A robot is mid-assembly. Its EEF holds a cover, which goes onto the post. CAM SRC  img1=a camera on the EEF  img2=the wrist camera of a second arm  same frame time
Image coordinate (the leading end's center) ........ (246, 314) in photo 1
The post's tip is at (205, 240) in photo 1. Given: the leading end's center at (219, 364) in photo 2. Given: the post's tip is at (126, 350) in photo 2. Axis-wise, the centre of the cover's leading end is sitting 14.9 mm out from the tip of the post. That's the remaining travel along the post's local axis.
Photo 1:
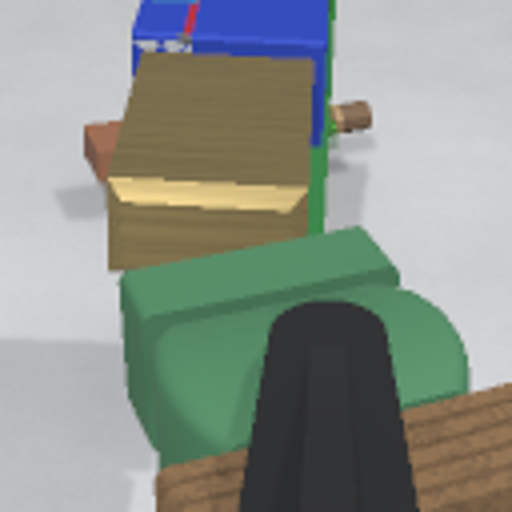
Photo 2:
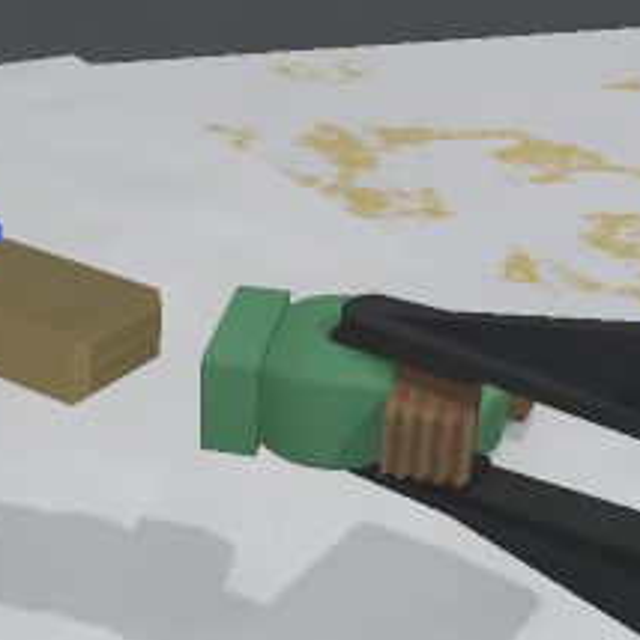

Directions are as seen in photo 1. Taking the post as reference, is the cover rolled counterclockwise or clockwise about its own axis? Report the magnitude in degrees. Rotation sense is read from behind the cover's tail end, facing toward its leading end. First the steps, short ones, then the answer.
Across its leading end, its midline runs from (122, 339) to (364, 289)
Matched to the post, that would run from (122, 334) to (364, 294)
So it's rolled about 3° counterclockwise
Answer: Counterclockwise, 3°
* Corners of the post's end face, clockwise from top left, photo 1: (121, 201), (290, 211), (287, 277), (122, 267)
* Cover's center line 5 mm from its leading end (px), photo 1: (262, 339)
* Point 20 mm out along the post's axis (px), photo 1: (190, 340)
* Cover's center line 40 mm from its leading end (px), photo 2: (470, 396)
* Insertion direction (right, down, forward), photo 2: [-0.78, -0.30, 0.55]
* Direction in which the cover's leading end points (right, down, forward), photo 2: [-0.96, -0.13, 0.26]
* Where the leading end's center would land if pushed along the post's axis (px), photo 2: (146, 338)
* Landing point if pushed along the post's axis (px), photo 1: (253, 242)

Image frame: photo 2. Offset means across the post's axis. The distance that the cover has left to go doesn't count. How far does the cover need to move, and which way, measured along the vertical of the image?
3.0 mm toward the bottom

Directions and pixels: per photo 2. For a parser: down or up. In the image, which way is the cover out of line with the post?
up
